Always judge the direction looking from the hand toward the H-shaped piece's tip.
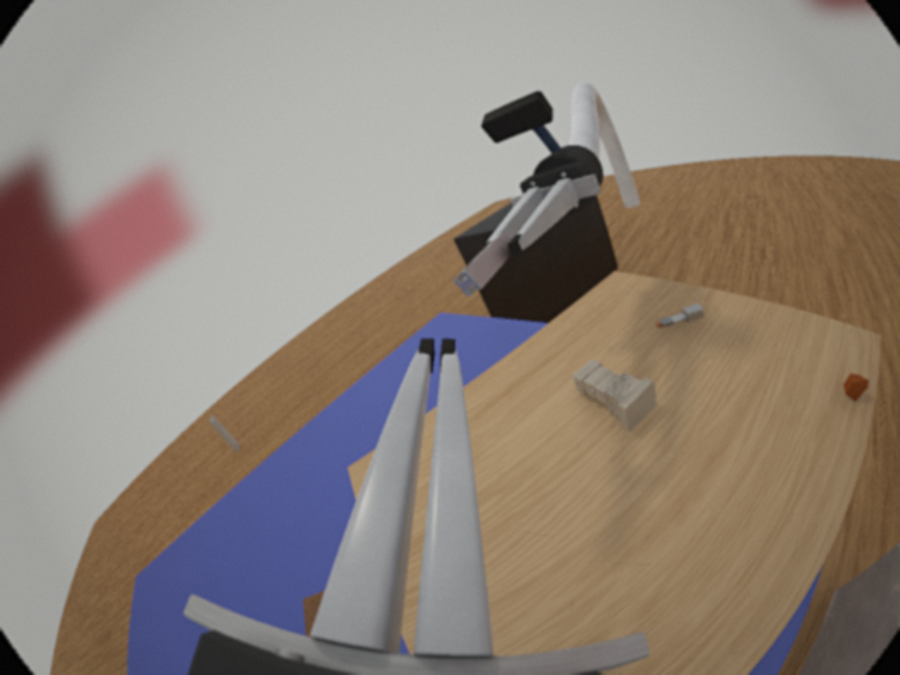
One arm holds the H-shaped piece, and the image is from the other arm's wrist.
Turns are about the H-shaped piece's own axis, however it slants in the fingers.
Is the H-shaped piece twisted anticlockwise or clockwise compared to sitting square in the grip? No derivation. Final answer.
Clockwise
